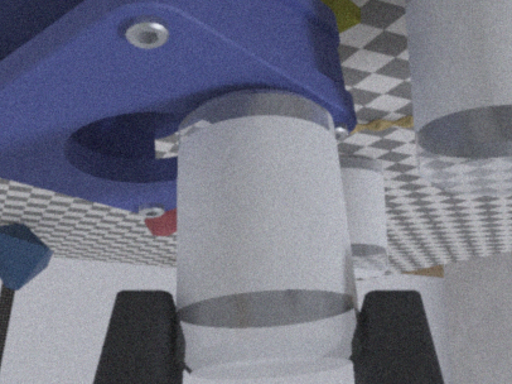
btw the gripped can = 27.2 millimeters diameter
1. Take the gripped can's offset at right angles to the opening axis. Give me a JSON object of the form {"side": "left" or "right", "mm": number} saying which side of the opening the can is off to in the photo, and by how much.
{"side": "right", "mm": 19.7}

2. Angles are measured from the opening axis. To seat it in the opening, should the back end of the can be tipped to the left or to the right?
right

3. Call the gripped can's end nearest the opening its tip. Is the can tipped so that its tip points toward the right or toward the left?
Its tip points toward the right.

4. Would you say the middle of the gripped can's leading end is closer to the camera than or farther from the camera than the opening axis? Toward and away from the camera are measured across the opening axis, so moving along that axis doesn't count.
Closer
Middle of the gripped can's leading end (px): [255, 122]
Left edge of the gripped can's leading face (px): [190, 124]
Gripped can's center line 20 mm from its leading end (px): [262, 233]
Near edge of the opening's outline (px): [139, 112]
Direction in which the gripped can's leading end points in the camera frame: [-0.07, -0.86, 0.51]
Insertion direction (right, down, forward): [-0.11, -0.85, 0.51]

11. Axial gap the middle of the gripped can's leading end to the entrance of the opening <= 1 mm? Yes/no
Yes
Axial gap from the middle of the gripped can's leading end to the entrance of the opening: 0.7 mm
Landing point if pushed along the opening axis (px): [255, 119]
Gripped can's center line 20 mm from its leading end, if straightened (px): [268, 232]
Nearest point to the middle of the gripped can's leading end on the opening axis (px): [148, 154]
